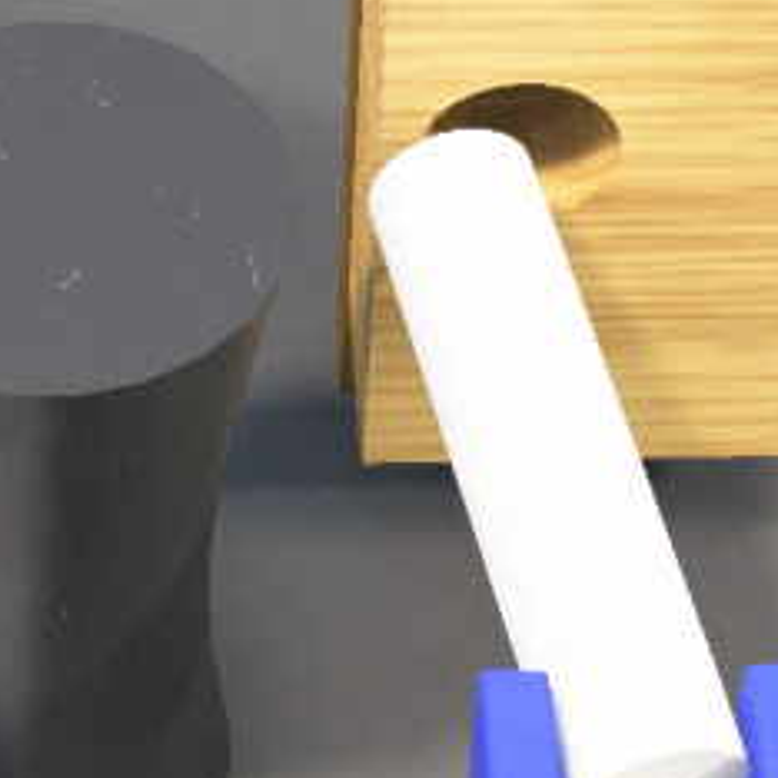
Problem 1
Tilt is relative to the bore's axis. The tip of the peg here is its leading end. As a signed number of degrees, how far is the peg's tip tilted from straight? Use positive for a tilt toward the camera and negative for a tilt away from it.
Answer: +2°

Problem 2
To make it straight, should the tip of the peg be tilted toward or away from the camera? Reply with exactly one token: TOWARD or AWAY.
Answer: AWAY

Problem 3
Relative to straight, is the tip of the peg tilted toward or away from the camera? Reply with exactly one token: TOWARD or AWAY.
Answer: TOWARD

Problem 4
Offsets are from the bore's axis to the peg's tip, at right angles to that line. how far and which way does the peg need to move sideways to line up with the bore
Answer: 8.9 mm right

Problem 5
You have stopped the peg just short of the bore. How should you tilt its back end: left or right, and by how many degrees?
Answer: Left, 11°
